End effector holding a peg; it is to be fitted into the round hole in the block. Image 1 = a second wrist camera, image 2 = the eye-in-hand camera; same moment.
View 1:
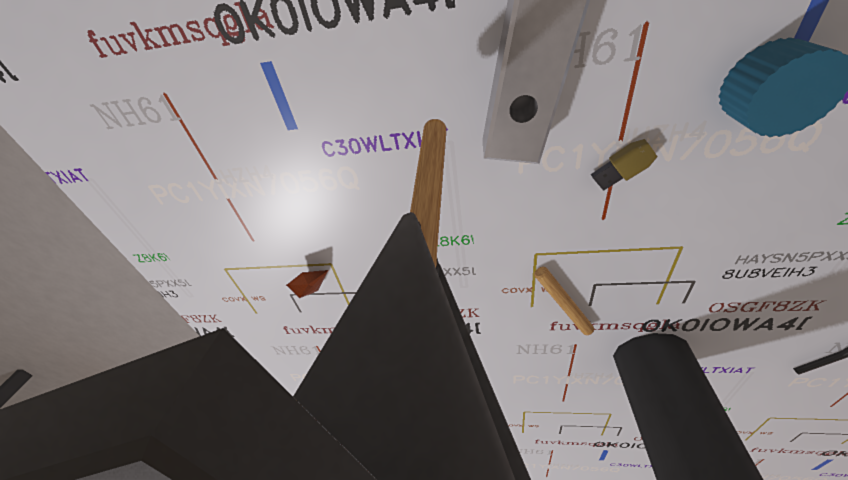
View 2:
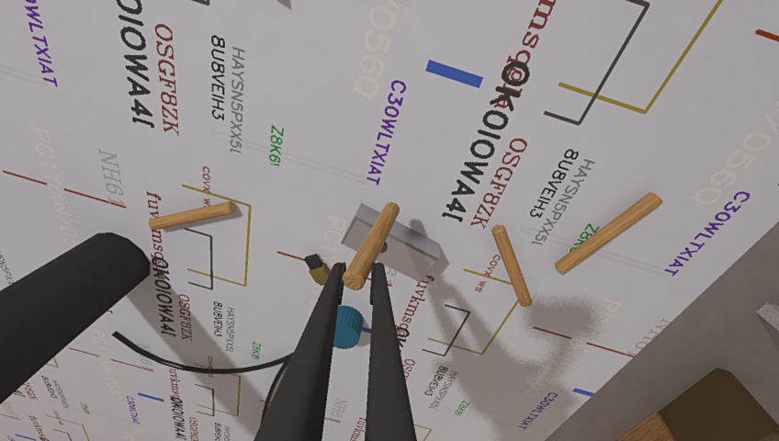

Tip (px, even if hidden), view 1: (435, 128)
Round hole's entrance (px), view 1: (523, 109)
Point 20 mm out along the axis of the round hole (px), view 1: (529, 126)
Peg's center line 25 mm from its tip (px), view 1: (431, 160)
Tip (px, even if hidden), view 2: (392, 208)
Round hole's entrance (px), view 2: (379, 246)
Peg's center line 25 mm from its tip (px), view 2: (383, 225)
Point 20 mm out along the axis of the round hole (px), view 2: (375, 262)
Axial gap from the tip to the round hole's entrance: 10.3 mm
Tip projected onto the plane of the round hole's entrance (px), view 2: (394, 201)
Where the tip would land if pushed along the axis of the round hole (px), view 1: (436, 119)
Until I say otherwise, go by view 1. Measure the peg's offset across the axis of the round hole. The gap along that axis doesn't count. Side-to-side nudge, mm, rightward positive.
39.8 mm
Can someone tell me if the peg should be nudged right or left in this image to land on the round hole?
It should be nudged right.
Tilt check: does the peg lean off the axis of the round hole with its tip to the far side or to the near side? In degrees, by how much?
Near side, 7°
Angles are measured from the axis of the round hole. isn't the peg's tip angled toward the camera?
yes
